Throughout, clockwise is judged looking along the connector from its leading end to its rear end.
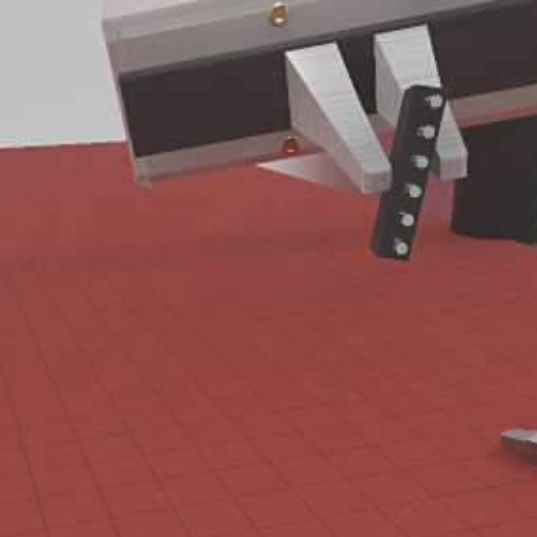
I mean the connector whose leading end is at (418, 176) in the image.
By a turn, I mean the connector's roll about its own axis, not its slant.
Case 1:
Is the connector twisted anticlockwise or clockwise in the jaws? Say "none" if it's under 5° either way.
clockwise
